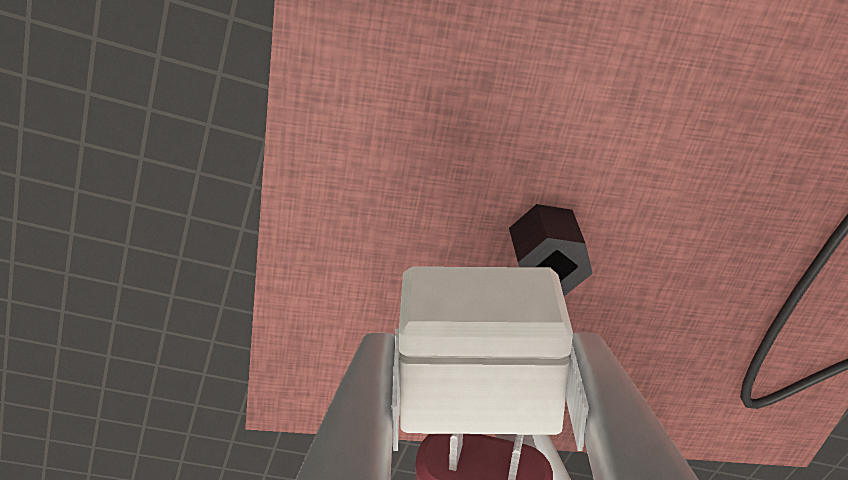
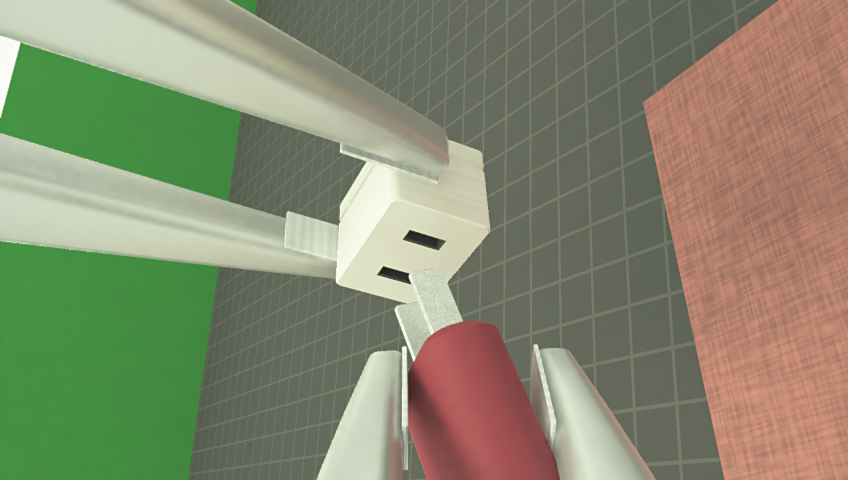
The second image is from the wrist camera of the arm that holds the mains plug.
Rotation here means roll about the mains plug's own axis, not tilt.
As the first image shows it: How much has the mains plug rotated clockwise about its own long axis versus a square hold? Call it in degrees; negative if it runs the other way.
-14

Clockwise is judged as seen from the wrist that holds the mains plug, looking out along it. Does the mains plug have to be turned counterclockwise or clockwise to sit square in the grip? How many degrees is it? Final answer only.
counterclockwise, 14 deg

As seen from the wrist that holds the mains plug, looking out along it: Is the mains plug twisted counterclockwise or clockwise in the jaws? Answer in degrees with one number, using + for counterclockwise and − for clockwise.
-14

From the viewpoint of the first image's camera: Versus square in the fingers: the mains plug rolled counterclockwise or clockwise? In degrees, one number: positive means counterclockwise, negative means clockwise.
14
